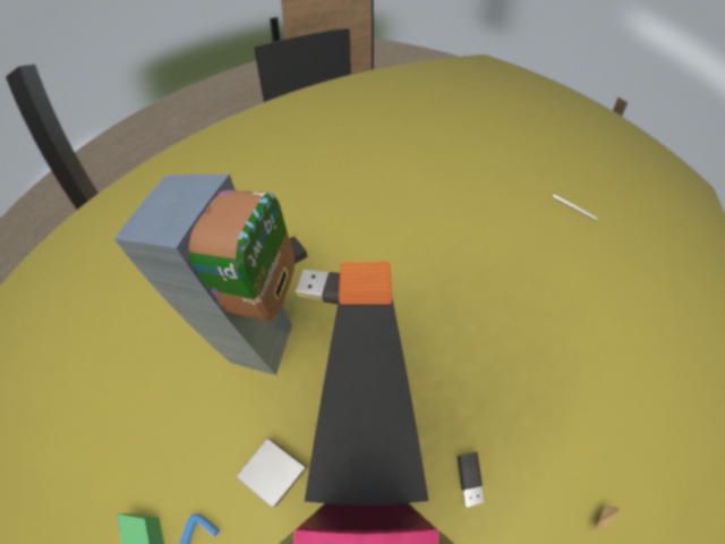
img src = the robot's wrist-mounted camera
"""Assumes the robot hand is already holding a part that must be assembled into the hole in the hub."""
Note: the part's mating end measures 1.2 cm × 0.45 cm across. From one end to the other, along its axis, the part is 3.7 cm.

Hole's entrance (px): (281, 283)
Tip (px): (300, 282)
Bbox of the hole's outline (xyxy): [275, 269, 286, 298]
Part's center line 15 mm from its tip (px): (332, 287)
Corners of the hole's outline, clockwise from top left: (284, 269), (286, 275), (278, 298), (275, 292)
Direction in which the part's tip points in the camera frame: [-0.98, -0.13, 0.12]
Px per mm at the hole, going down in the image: 2.2
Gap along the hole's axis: 9.3 mm
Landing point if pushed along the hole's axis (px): (281, 279)
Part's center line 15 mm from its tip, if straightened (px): (332, 287)

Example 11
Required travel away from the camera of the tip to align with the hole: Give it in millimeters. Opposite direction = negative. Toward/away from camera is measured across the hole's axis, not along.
0.8

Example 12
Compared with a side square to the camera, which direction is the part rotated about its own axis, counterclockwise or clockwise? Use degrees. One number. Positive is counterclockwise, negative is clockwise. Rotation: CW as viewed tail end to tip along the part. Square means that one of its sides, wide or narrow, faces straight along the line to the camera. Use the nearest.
-32
